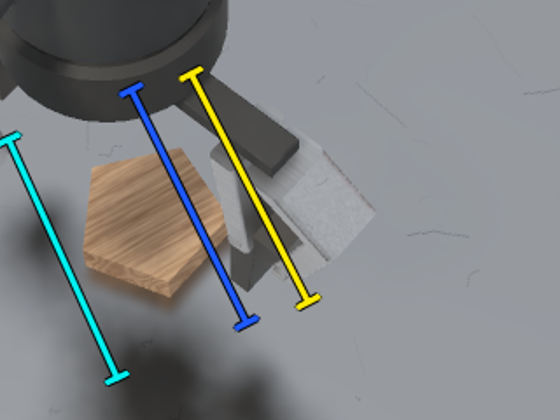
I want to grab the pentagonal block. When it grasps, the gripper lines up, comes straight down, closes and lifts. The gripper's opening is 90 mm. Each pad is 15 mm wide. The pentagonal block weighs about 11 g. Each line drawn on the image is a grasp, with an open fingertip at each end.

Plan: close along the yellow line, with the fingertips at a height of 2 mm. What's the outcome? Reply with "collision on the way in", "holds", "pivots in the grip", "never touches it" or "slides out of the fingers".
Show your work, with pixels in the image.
Open fingertips: (191, 73) and (308, 301)
Way in: clear.
Between the pads: nothing. They close 5 mm to the side of it.
Answer: never touches it
